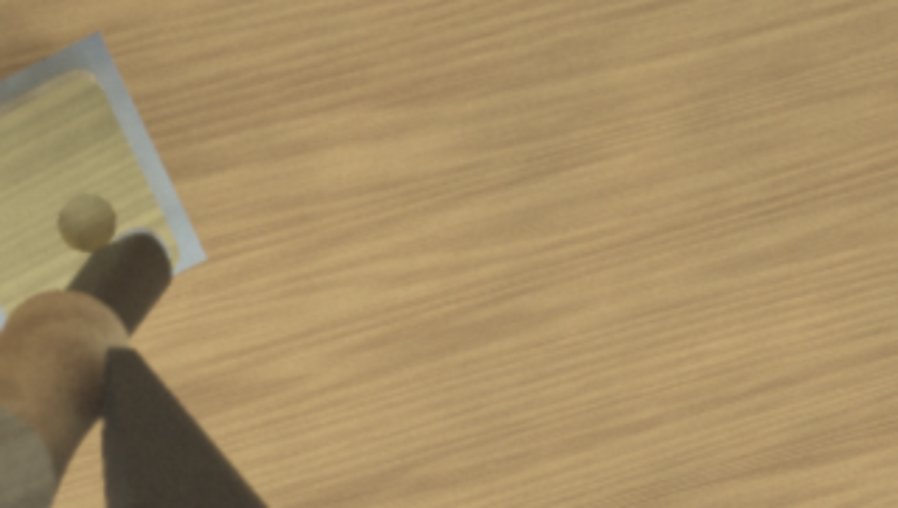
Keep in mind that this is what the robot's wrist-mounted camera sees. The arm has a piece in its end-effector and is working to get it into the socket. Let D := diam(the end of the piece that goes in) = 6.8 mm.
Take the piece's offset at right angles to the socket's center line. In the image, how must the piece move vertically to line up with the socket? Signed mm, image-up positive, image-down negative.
-2.6 mm
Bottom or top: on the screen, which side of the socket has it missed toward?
top
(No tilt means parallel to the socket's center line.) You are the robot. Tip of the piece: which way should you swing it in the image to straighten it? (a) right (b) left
b
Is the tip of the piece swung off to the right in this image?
Yes.
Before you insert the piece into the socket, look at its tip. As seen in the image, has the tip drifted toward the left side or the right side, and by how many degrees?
The right side, 16 degrees
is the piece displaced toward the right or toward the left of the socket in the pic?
toward the right
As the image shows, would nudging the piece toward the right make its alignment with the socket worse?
Yes
